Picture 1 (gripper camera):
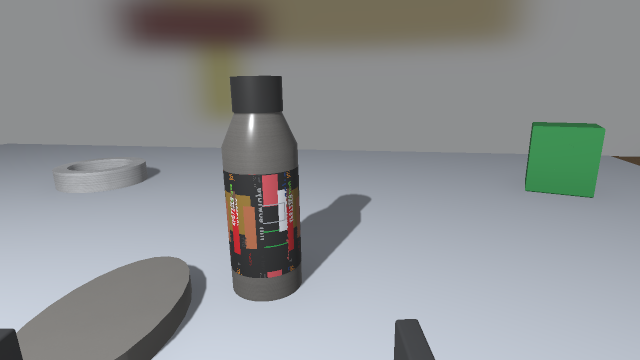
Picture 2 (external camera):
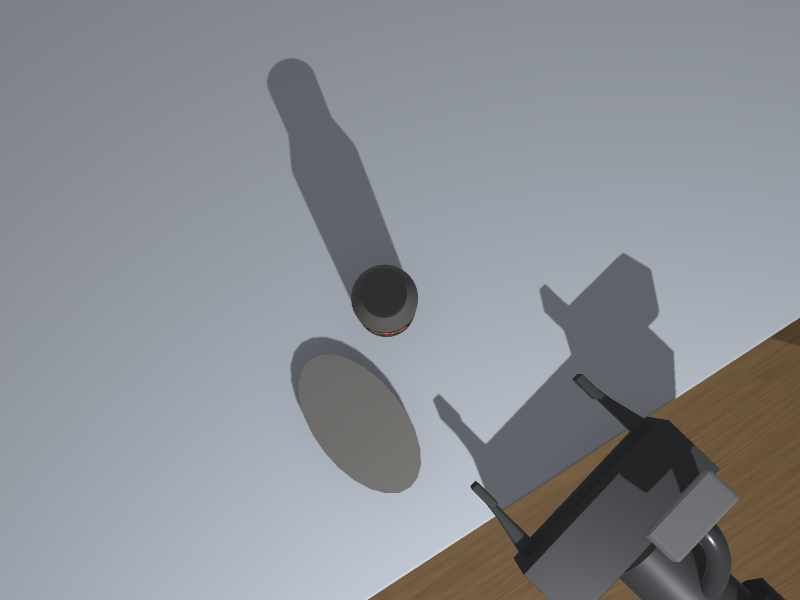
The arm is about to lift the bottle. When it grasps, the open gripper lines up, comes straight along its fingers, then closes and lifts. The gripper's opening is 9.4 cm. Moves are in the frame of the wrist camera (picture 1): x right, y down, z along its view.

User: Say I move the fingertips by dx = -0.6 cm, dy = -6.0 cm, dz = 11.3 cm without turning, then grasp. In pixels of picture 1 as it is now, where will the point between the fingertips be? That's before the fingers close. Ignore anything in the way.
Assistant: (260, 149)

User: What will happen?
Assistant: It's held firmly, and lifts cleanly.
